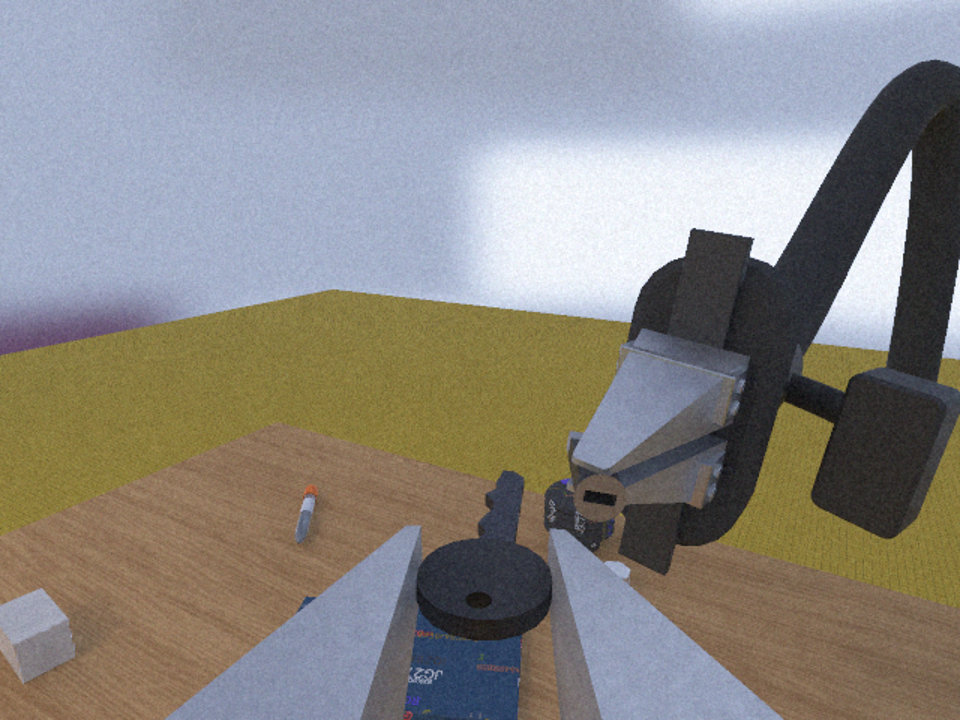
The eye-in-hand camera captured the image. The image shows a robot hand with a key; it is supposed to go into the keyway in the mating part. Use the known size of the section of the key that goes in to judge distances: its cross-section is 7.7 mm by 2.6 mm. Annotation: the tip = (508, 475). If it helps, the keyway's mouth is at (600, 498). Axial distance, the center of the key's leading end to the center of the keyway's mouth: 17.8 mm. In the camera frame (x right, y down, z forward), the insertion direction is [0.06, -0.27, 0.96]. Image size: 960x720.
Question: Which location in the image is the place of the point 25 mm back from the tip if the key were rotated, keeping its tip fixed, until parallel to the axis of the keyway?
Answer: (505, 535)
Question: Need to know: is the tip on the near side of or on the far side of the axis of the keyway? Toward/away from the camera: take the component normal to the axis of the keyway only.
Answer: near side
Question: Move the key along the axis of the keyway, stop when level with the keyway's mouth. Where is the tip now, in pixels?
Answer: (509, 444)
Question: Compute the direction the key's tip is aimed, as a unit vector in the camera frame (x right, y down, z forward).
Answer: [0.14, -0.25, 0.96]
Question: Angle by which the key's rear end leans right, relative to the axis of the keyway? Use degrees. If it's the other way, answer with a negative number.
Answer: -4.3
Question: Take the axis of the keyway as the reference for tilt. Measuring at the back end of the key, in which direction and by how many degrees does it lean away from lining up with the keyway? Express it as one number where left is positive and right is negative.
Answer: +4.3°
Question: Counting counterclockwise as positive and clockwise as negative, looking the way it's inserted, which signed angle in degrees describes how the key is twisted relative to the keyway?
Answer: 7.6°
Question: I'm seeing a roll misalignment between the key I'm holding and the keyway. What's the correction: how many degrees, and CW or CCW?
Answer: 7.6° CW
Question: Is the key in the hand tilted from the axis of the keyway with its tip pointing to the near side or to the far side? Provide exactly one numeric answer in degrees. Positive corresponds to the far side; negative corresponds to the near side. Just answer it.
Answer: +1.5
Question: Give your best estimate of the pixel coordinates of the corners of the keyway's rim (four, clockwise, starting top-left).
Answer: (585, 489), (617, 495), (614, 506), (582, 501)
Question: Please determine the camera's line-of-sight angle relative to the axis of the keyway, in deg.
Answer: 29.0°
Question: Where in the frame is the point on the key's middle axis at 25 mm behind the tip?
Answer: (495, 533)
